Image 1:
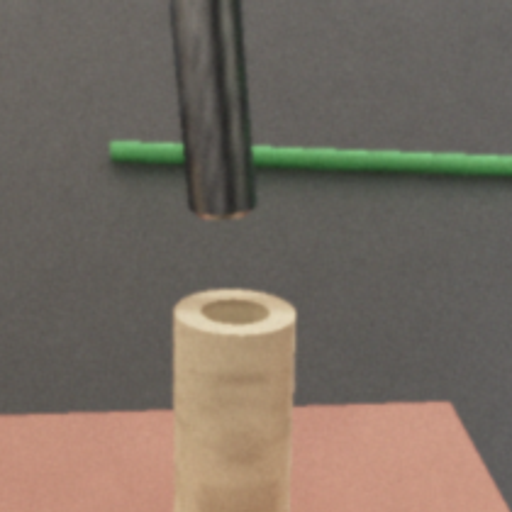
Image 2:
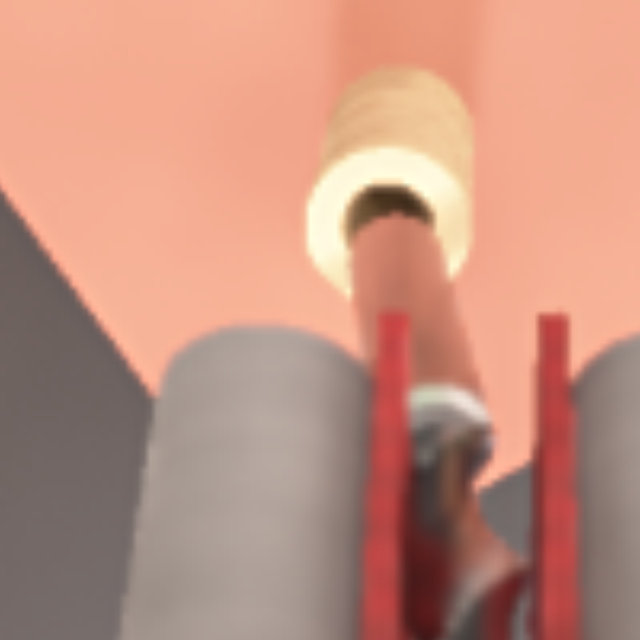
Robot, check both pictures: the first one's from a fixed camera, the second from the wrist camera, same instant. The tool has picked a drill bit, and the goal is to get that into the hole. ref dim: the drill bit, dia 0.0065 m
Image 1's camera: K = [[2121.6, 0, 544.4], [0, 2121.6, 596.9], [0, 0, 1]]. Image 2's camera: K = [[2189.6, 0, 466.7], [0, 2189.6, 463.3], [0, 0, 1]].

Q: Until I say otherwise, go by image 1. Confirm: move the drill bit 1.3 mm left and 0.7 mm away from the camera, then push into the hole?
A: Not yet. That move goes the wrong way. Swing the drill bit's back end 5° right and 3° toward the camera, pivoting on its leading end. Move the drill bit 1.3 mm right and 0.7 mm away from the camera. Then guide it straight in.
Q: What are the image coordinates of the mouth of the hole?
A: (235, 311)
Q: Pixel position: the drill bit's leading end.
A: (223, 212)
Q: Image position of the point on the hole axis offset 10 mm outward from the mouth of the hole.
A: (236, 214)
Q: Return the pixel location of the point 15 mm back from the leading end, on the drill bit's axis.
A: (209, 53)
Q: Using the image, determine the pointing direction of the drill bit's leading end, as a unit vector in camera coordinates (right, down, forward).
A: [0.02, 0.89, 0.45]
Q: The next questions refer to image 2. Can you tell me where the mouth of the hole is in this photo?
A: (388, 228)
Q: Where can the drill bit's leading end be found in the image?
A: (395, 259)
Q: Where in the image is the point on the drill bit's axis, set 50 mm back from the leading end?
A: (472, 611)
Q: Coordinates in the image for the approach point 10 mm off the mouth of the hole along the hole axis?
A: (382, 274)
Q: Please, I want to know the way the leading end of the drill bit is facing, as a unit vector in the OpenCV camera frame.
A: [-0.10, -0.41, 0.91]
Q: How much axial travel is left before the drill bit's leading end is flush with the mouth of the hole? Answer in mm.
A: 10.4 mm
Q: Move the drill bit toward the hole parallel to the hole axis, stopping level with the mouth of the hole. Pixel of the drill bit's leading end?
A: (400, 212)
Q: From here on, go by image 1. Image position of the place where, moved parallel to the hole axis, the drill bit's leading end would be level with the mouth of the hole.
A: (222, 314)
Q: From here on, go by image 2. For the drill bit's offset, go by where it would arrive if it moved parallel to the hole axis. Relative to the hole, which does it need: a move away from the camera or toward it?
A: away
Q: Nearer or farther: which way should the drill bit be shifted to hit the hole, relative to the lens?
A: Farther
